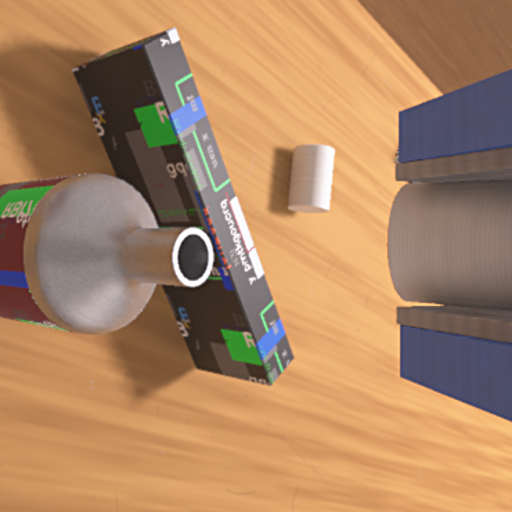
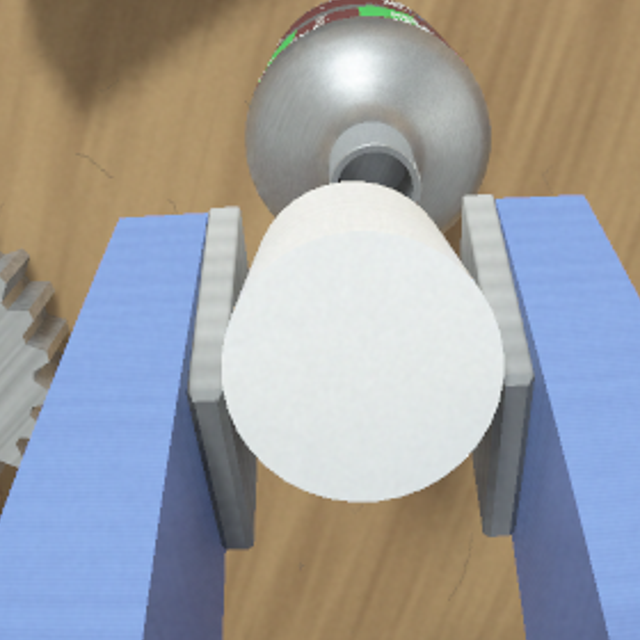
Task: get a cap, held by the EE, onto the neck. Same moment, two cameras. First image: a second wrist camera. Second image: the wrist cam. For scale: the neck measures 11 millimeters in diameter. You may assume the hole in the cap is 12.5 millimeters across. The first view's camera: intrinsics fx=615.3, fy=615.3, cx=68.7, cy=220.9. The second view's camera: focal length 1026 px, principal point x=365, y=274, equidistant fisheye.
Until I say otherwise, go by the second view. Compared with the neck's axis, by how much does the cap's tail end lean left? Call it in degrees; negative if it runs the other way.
-0.5
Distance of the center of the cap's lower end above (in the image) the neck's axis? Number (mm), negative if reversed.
1.9
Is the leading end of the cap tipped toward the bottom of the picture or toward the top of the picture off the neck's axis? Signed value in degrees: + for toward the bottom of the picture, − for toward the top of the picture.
8.0
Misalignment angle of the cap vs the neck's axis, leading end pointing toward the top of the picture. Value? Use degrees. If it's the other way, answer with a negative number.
-8.0
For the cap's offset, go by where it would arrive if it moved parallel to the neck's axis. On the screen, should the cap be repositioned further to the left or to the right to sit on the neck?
It should be repositioned further to the right.
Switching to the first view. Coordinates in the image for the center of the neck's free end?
x=193, y=257
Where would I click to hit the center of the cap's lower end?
x=406, y=242
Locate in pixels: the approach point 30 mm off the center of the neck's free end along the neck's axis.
x=349, y=262
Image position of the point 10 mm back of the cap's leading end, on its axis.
x=492, y=244
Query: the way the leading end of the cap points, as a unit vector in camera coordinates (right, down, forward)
[-0.70, 0.00, 0.71]
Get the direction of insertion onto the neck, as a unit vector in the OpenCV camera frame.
[-0.60, 0.02, 0.80]
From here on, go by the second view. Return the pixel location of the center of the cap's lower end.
x=352, y=279
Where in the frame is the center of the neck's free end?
x=375, y=189
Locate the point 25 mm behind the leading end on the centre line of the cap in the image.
x=362, y=364
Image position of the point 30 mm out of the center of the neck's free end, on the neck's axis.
x=387, y=272
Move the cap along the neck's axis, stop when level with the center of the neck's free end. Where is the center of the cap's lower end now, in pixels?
x=348, y=173
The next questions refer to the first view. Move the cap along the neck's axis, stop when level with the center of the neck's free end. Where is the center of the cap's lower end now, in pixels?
x=200, y=240
